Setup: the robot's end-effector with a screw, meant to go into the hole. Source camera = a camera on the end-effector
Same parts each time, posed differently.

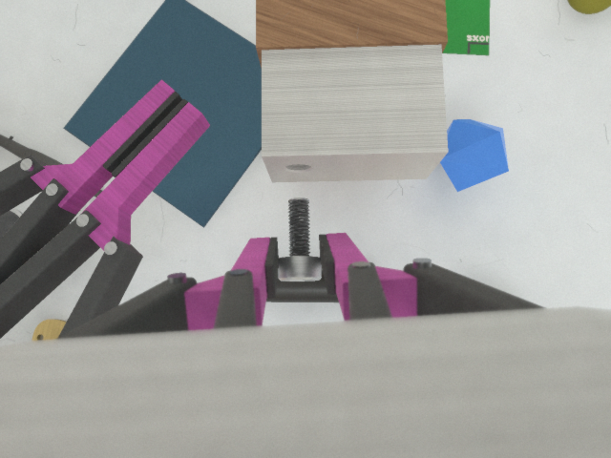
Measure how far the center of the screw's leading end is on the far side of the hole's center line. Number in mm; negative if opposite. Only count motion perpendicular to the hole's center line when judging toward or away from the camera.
4.6

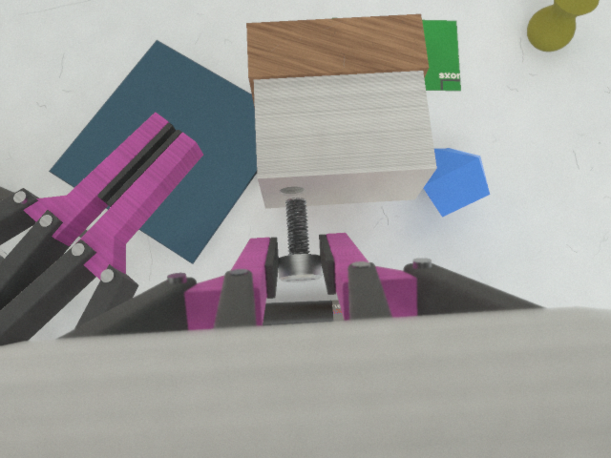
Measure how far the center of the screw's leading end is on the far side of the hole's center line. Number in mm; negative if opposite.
0.7

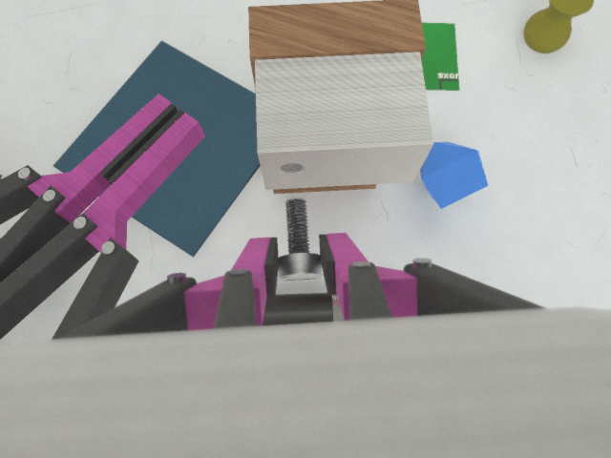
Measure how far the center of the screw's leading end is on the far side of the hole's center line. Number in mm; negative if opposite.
1.3

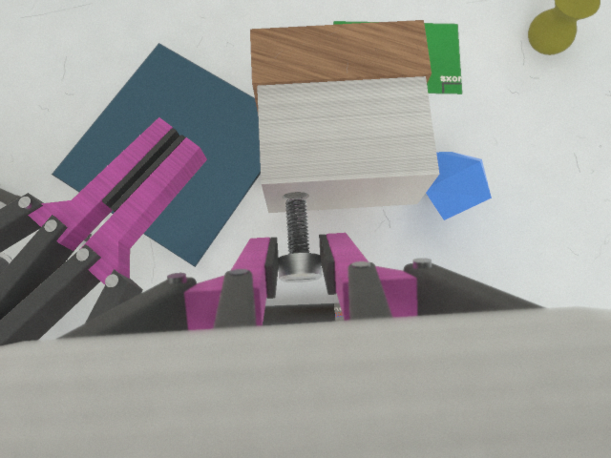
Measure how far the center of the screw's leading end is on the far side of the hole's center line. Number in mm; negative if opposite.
0.0

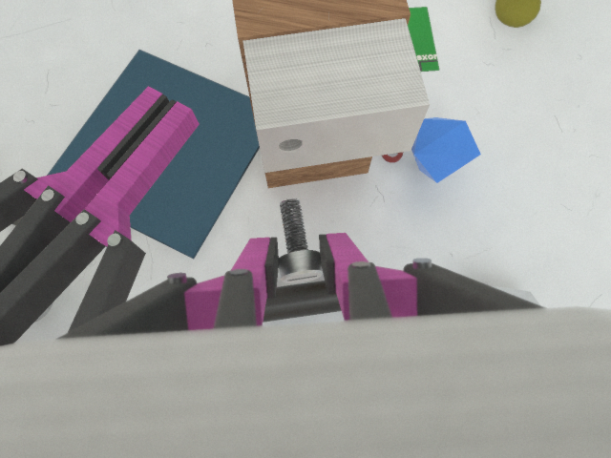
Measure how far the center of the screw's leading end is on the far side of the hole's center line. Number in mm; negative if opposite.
6.0

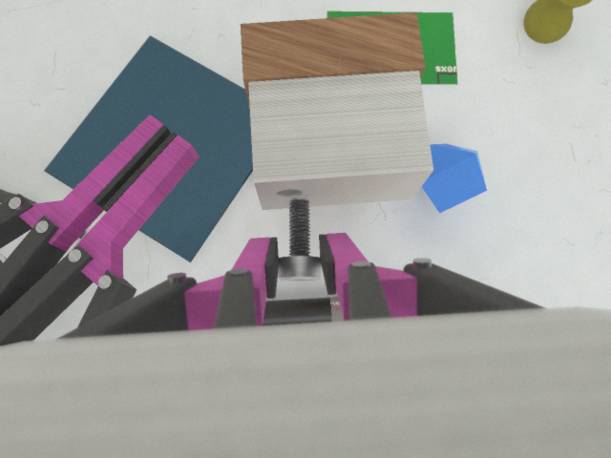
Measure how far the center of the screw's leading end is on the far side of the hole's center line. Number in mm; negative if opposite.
-0.1

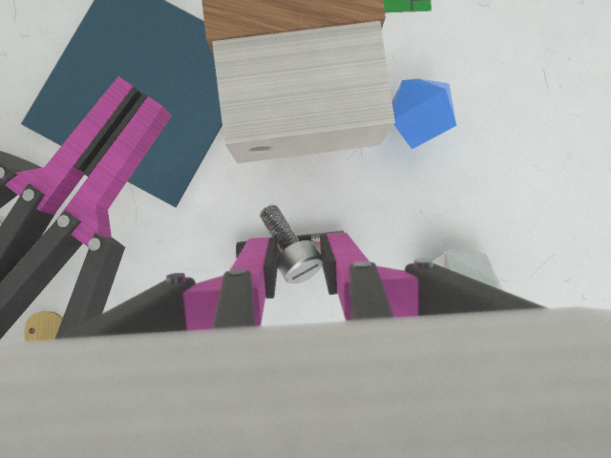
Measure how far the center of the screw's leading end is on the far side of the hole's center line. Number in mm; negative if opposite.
-2.0

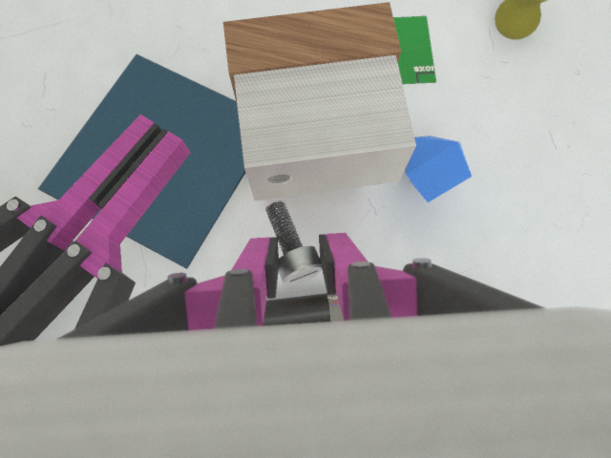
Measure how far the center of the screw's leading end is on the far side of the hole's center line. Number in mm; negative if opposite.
-0.1
